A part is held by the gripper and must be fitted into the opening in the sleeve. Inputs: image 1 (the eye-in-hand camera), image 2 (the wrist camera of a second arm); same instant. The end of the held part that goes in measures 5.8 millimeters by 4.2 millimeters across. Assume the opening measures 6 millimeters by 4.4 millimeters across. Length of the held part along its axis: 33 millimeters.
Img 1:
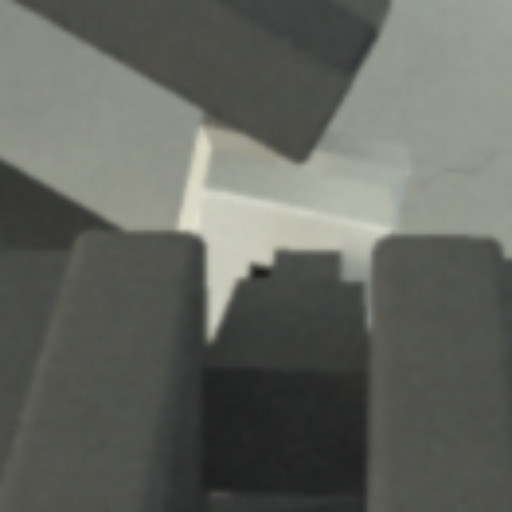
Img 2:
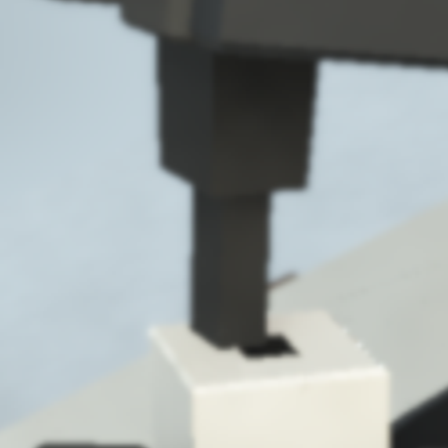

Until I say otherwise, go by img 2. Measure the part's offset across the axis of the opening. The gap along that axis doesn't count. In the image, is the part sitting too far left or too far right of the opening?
Left
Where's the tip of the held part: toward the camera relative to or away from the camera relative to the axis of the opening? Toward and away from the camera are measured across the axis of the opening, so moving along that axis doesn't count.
away
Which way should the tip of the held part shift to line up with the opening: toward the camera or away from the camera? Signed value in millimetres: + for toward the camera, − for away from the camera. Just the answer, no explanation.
1
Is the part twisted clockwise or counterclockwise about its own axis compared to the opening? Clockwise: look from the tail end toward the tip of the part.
counterclockwise
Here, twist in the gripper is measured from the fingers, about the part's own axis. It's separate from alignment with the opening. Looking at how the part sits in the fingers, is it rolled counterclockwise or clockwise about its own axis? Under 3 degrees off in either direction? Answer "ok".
ok
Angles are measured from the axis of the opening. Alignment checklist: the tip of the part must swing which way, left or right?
right
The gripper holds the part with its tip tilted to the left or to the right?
The tip is tilted to the left.
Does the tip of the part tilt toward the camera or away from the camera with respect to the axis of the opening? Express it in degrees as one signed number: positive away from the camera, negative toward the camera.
0.4
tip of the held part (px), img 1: (308, 271)
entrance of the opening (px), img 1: (278, 292)
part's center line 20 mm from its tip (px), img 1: (295, 360)
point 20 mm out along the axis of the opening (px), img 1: (270, 372)
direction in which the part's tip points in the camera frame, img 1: [0.02, -0.25, 0.97]
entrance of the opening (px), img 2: (264, 346)
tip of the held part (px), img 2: (227, 338)
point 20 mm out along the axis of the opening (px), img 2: (259, 94)
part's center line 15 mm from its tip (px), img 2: (233, 152)
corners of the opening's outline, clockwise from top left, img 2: (228, 338), (281, 333), (301, 354), (246, 360)
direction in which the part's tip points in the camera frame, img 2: [-0.05, 0.96, 0.28]
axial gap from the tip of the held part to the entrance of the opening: 0 mm
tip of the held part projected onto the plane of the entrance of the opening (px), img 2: (227, 341)
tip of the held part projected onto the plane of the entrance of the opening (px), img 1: (308, 270)
